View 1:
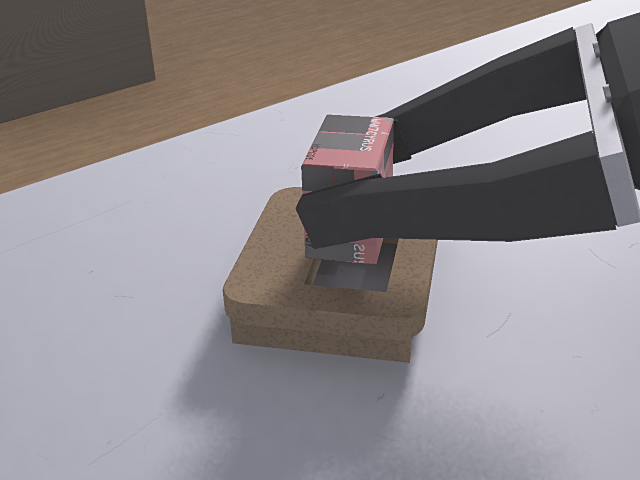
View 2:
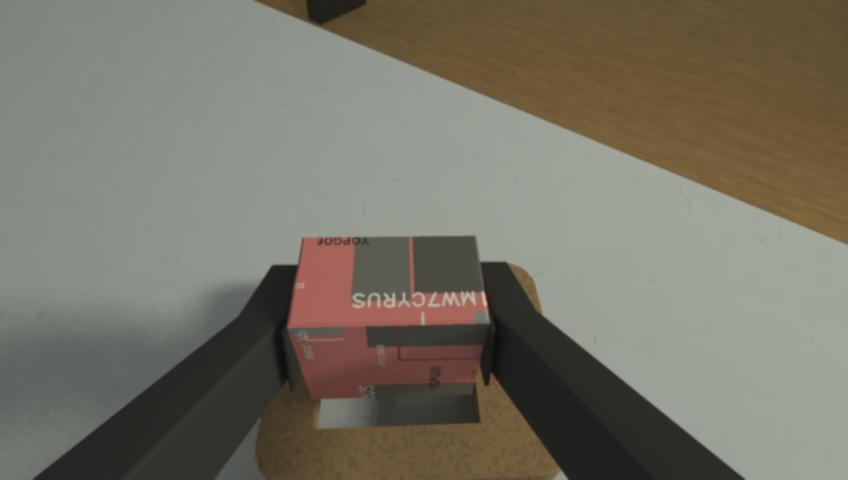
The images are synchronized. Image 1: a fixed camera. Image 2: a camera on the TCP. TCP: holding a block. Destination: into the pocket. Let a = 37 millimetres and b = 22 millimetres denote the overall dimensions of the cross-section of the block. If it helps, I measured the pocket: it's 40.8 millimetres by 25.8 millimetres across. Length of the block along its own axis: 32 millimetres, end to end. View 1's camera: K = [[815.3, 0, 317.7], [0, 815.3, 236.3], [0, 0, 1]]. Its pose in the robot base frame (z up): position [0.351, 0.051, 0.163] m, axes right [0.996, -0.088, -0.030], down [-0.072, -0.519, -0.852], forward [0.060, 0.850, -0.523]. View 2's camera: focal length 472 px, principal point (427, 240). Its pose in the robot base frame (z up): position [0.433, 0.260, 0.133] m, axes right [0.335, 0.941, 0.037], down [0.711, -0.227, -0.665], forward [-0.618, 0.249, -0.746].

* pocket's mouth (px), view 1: (355, 253)
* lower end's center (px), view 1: (350, 231)
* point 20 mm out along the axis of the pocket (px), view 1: (355, 199)
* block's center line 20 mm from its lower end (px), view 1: (350, 175)
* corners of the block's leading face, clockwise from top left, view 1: (329, 202), (390, 206), (374, 264), (307, 258)
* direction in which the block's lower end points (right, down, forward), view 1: [0.03, 0.85, 0.52]
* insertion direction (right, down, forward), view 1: [0.03, 0.85, 0.52]
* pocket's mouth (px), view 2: (397, 376)
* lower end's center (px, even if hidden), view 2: (392, 355)
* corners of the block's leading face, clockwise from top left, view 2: (323, 320), (460, 317), (468, 393), (315, 398)
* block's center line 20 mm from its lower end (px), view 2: (391, 310)
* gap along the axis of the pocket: 9 mm
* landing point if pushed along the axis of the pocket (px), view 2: (393, 371)
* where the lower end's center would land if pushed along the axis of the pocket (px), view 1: (351, 254)
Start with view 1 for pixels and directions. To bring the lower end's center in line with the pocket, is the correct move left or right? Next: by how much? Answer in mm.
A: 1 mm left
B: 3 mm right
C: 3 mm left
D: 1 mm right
D
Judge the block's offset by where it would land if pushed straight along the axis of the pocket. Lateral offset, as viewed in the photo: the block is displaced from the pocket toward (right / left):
Left
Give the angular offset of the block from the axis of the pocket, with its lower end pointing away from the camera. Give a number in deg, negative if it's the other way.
0
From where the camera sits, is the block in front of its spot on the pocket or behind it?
in front
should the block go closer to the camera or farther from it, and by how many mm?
farther from the camera, 1 mm
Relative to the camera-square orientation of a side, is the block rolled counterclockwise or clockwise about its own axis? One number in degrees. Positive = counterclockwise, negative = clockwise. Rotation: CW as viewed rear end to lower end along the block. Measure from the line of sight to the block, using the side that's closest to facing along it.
-10
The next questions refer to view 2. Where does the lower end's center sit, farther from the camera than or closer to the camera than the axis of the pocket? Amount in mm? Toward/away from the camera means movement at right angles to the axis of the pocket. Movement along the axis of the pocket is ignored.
1 mm farther
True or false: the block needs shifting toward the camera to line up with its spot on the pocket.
True
